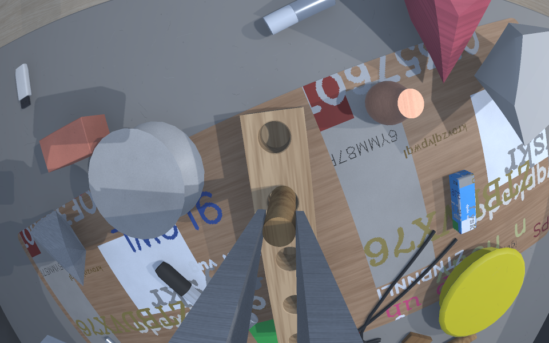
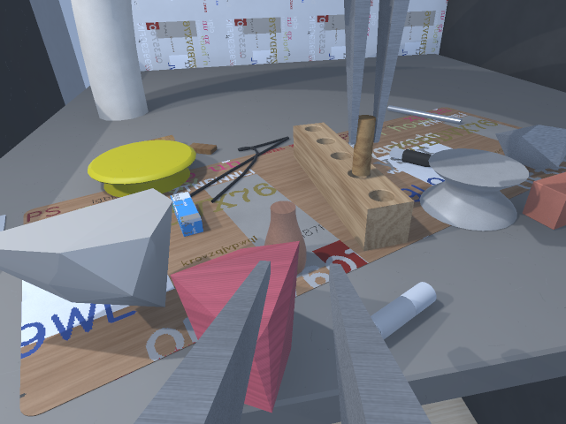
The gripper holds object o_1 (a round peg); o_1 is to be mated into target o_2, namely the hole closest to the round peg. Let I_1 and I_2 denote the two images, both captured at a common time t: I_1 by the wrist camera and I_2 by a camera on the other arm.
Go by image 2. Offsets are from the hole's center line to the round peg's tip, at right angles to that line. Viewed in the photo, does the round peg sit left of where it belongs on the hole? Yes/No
No
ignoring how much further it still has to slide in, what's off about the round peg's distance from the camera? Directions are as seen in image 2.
it's too close
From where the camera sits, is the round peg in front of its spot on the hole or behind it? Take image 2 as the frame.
in front
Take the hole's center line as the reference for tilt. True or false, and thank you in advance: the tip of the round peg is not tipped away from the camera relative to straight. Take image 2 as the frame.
True
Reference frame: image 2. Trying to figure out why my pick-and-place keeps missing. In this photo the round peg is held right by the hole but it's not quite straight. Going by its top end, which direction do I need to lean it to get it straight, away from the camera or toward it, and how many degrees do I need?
Toward the camera, 2°
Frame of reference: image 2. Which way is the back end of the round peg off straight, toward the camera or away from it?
Away from the camera, by 2°.
